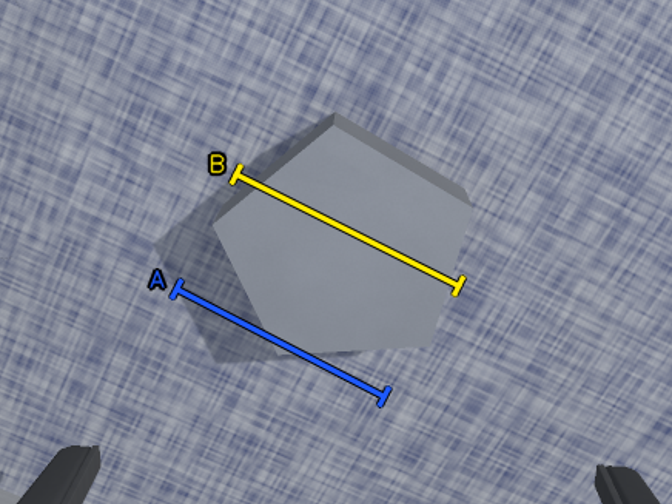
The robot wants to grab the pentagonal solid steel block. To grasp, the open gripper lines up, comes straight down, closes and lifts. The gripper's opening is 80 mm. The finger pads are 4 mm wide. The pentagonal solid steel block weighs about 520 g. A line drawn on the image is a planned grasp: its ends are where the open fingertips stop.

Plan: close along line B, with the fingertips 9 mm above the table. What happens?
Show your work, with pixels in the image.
Open fingertips: (236, 174) and (458, 286)
Way in: clear.
The fingers overlap it by 7 mm from their tips.
Width at the pads: 68 mm
Once gripped, the pads press on it about 20° from head-on.
Weight: about 520 g
Center of mass: (345, 243), 5 mm horizontally from the middle of where it's gripped
The pads can hold that.
Answer: It's held firmly, and lifts cleanly.
